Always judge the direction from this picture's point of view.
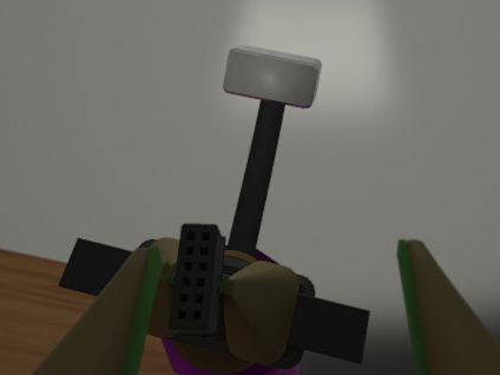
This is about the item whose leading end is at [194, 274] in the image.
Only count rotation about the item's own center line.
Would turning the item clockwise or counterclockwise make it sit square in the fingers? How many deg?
11.5 deg clockwise
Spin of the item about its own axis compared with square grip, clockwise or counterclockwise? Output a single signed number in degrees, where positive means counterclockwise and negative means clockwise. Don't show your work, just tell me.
11.5
